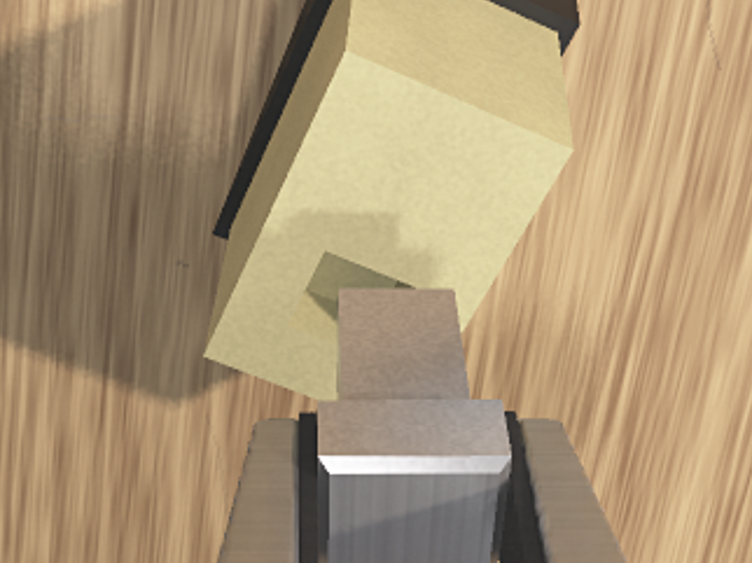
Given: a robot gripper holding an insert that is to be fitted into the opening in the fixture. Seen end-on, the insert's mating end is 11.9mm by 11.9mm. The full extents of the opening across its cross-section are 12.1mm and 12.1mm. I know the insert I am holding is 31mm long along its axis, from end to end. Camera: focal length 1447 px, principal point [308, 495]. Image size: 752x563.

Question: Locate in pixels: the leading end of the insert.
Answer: [393, 336]
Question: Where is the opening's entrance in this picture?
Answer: [350, 306]
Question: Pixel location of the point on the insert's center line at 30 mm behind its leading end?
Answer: [410, 530]
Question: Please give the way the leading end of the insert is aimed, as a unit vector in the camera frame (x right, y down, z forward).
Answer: [0.00, -0.66, 0.75]
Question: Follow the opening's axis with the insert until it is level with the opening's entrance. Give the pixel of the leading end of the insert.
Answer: [399, 213]
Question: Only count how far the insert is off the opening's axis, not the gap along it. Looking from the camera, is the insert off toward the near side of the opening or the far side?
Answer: Near side
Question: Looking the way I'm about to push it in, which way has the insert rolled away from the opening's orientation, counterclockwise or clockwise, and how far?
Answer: Counterclockwise, 23°.
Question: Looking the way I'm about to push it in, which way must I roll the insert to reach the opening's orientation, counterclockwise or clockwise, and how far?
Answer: Clockwise, 23°.
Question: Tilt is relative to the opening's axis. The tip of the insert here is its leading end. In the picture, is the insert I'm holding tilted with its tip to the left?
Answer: Yes
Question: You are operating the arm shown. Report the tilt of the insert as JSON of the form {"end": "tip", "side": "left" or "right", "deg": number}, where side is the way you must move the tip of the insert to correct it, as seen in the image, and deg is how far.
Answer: {"end": "tip", "side": "right", "deg": 4}
